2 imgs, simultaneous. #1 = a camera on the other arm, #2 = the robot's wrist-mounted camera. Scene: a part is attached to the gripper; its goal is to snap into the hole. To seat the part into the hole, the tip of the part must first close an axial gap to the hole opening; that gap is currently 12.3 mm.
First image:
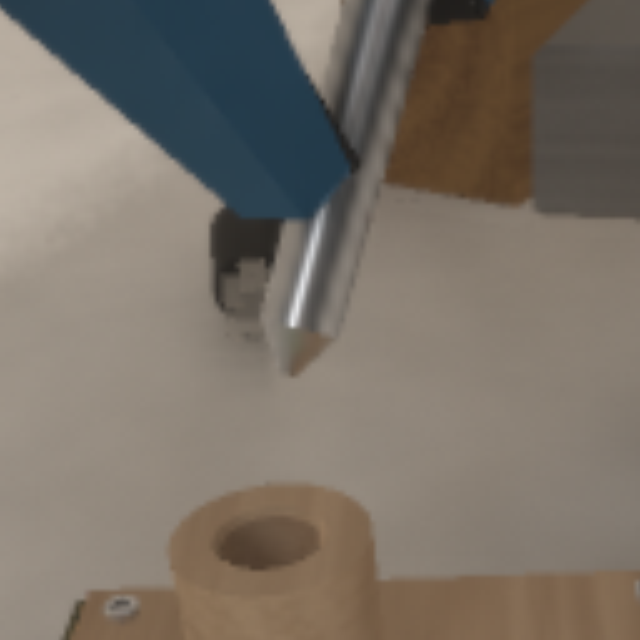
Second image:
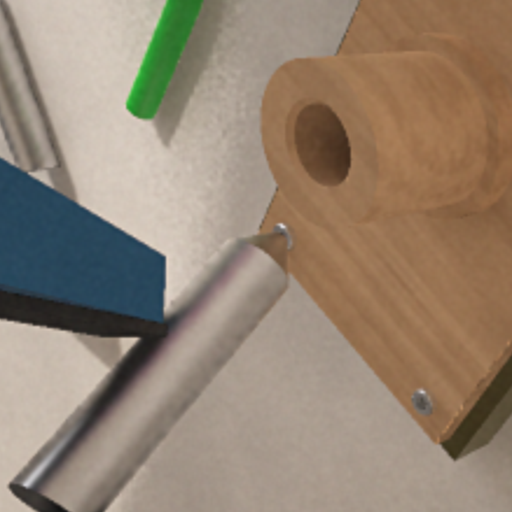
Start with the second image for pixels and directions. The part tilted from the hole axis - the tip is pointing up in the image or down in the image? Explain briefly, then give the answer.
Tip at (280, 238)
30 mm back along its center line: (106, 441)
If it were straight, that would be at (8, 299)
The difference has a component of 164.8 px down in the image
At about 10.91 px/mm, that's 164.8 / 10.91 = 15.1 mm
Its back end leans asin(15.1 / 30) = 30° that way, so its tip points up in the image
Final answer: Up
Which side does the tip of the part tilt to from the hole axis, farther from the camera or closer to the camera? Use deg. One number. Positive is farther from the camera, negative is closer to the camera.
-2
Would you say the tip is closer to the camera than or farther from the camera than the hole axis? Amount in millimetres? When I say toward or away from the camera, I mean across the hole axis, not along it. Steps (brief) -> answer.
The second image: tip at (280, 238), hole at (317, 146)
The first image: tip at (287, 374), hole at (269, 537)
Let g be the gap along the axis, d the offset away from the second image's camera, and s the offset downward in the second image
s ≈ 9.2 mm
In the second image it looks 6.3 mm out along the axis: 0.77 g + 0.64 d - 0.03 s = 6.3
In the first image it looks 15.5 mm out along the axis: 0.84 g - 0.4 d + 0.35 s = 15.5
Solving: g = 12.4 mm, d = -4.6 mm
Final answer: Closer, 4.6 mm
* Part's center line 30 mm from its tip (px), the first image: (373, 54)
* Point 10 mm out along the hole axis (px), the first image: (256, 447)
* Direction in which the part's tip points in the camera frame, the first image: [-0.26, 0.92, 0.28]
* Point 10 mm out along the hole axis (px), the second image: (248, 156)
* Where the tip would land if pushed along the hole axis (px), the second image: (363, 219)
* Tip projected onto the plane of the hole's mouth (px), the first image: (301, 482)
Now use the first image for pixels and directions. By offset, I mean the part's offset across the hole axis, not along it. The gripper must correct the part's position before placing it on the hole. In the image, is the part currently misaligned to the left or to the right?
To the right
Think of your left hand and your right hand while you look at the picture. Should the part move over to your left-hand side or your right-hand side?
It should move over to the left-hand side.
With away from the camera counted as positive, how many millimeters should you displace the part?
-9.5 mm
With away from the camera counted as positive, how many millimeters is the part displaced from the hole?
9.5 mm
